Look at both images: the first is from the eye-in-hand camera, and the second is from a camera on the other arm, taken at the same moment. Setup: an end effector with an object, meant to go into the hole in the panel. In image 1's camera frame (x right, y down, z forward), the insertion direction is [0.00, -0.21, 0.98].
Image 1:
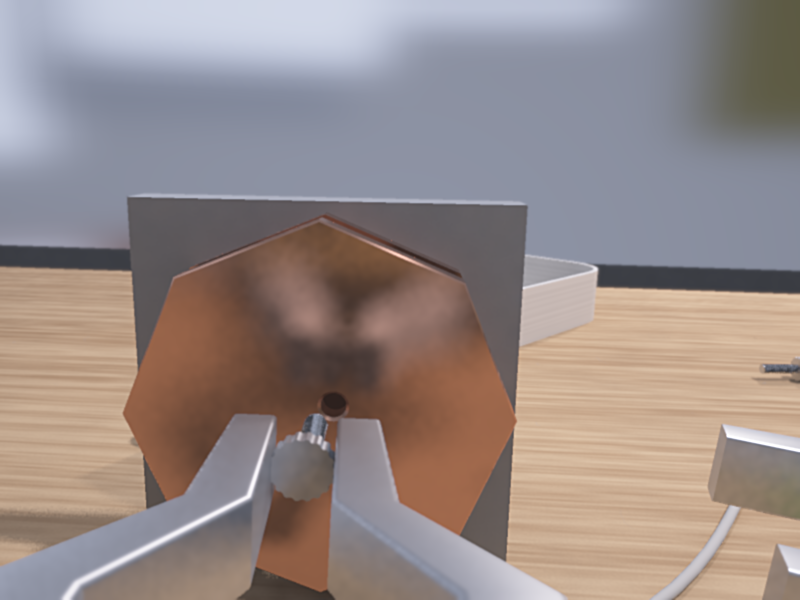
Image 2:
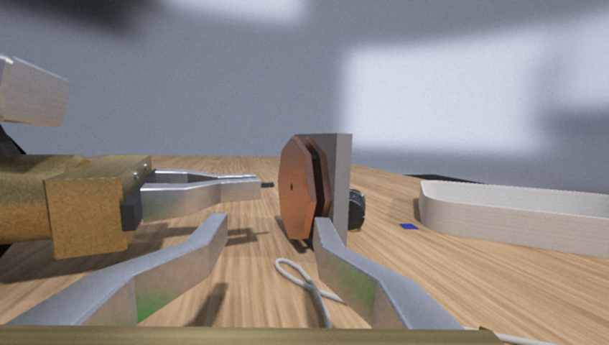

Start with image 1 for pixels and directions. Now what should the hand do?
Shift the object 3 mm right and 1 mm away from the camera. Then slide it straight in.
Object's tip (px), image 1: (315,424)
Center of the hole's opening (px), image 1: (333,406)
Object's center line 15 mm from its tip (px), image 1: (306,456)
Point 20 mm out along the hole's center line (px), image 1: (324,442)
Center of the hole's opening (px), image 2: (291,186)
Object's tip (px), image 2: (273,184)
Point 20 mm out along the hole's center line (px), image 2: (268,187)
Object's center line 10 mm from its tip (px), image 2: (261,185)
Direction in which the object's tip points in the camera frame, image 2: [0.94, -0.02, 0.34]
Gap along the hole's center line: 15 mm
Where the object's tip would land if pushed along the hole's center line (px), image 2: (290,184)
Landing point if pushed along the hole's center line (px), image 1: (323,398)
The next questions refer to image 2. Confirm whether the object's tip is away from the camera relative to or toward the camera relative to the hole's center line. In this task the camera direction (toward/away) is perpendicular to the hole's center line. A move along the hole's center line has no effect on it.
Away
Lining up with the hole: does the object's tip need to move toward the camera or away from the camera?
Toward
